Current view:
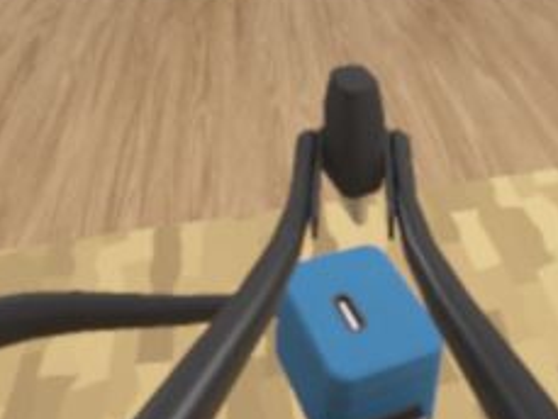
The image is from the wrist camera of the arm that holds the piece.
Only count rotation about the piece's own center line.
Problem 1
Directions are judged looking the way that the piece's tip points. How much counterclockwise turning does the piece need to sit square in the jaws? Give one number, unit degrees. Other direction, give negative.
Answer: -25.7
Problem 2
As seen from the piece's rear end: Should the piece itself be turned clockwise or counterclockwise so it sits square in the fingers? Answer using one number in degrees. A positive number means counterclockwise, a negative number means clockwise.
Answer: -25.7
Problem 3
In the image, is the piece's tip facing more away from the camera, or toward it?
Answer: Away
